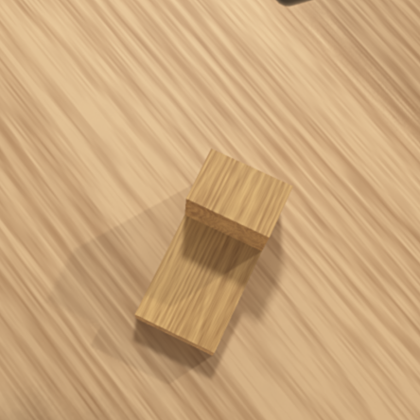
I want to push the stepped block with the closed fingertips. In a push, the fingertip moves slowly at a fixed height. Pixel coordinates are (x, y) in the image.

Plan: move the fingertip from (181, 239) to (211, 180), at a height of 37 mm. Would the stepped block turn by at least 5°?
Yes

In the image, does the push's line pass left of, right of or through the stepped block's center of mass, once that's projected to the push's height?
Left of it

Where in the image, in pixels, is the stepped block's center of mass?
(220, 237)

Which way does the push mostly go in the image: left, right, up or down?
up
